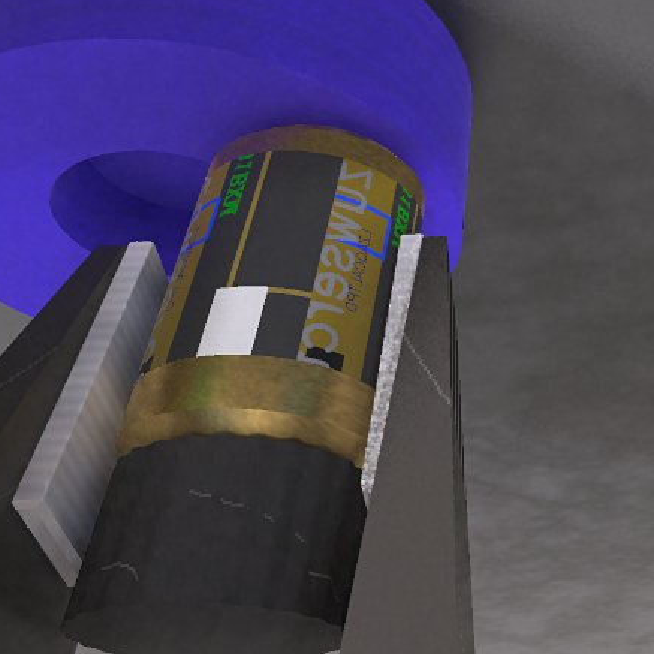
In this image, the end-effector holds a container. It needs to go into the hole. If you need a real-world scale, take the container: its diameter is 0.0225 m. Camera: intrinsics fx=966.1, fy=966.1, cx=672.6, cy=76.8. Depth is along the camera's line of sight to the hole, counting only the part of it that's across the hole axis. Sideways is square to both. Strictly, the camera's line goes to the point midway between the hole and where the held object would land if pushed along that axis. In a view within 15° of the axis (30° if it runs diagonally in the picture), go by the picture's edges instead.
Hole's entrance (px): (168,218)
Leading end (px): (323,176)
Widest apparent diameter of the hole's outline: 233 px
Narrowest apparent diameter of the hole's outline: 122 px
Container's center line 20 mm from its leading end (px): (281,346)
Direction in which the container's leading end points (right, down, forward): [-0.04, -0.75, 0.66]
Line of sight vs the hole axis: 56 degrees

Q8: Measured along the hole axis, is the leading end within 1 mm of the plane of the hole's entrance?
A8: Yes
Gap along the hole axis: 0.8 mm
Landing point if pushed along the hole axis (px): (324,170)
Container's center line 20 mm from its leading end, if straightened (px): (289,340)

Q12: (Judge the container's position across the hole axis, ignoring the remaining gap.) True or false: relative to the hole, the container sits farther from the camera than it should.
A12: False

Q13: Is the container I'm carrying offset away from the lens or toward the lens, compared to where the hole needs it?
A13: It's offset toward the lens.

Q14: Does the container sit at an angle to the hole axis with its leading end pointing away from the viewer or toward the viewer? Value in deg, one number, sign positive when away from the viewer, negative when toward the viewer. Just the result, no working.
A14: -4

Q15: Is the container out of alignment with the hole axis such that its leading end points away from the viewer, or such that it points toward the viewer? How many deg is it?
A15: Toward, 4 degrees
